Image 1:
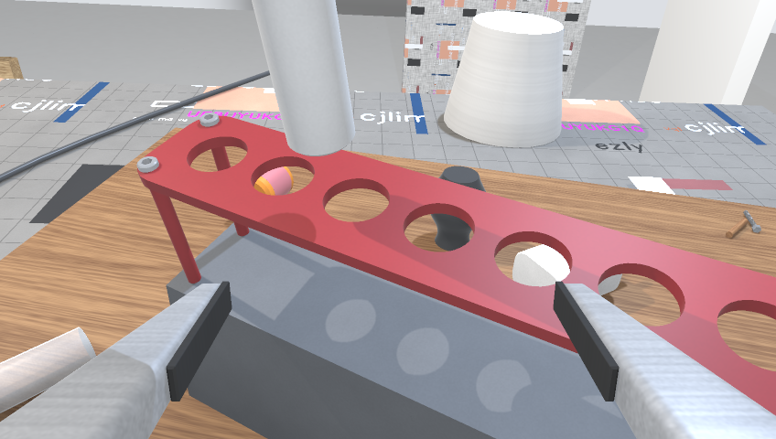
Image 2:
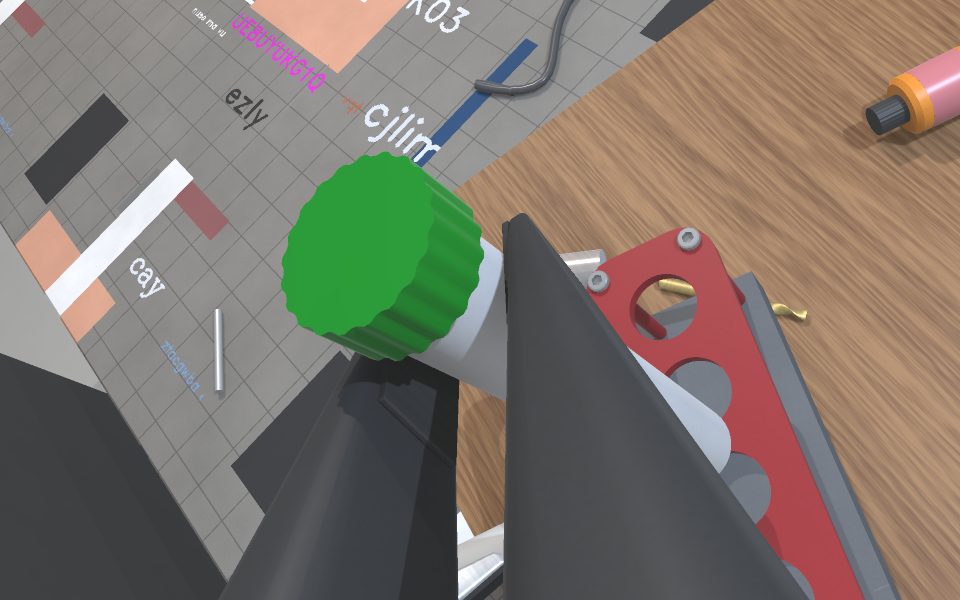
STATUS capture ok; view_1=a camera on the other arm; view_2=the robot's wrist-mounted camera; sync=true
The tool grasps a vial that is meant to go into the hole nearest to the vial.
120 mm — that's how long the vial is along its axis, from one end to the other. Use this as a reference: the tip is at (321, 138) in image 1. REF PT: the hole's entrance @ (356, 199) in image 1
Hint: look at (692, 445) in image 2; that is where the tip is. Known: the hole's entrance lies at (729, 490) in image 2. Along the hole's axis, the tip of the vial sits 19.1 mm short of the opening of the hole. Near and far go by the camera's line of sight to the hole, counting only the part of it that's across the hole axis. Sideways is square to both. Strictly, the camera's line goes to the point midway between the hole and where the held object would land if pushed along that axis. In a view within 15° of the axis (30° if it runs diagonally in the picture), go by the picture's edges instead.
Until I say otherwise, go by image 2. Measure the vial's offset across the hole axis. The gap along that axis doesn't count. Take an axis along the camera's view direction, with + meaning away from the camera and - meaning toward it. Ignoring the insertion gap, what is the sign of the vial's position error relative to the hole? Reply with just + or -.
+
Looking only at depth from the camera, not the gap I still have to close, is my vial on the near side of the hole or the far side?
It's on the far side.
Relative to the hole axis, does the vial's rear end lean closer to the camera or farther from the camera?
Farther
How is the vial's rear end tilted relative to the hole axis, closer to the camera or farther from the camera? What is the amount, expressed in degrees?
Farther, 2°
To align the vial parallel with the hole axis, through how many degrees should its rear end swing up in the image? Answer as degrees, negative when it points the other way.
-1
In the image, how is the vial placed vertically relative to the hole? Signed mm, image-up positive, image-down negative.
+5.5 mm
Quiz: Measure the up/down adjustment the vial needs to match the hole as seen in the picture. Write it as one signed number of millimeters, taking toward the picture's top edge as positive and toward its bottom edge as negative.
-5.5 mm
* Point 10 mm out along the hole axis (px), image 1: (353, 171)
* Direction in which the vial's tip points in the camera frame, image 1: [0.09, 0.74, 0.67]
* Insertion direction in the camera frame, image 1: [0.04, 0.74, 0.67]
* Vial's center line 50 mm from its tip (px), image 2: (602, 391)
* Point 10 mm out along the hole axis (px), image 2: (718, 485)
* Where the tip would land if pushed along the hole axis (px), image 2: (715, 458)
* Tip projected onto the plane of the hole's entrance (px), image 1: (329, 192)
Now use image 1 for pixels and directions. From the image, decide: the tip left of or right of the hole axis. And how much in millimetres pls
Left, 7.3 mm
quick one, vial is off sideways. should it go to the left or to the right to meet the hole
to the right
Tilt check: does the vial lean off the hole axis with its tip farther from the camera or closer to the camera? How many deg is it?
Closer, 1°
